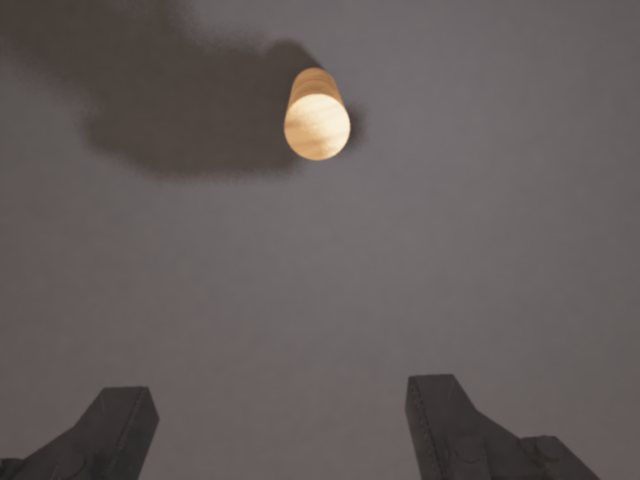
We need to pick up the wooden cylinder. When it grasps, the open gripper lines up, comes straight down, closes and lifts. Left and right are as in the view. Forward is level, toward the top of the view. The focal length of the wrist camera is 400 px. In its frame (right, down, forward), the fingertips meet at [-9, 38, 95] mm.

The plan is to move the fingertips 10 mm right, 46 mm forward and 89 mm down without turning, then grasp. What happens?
It's held firmly, and lifts cleanly.

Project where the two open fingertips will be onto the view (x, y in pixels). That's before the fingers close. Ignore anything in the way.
[236, 120] and [395, 114]

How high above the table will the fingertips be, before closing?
54 mm

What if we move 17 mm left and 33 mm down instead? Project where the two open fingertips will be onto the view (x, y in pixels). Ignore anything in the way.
[135, 313] and [329, 305]

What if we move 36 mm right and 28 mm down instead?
[305, 322] and [504, 314]

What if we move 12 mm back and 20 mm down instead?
[185, 373] and [387, 365]

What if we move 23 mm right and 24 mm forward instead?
[242, 323] and [528, 312]

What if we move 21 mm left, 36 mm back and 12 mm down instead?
[121, 451] and [317, 443]
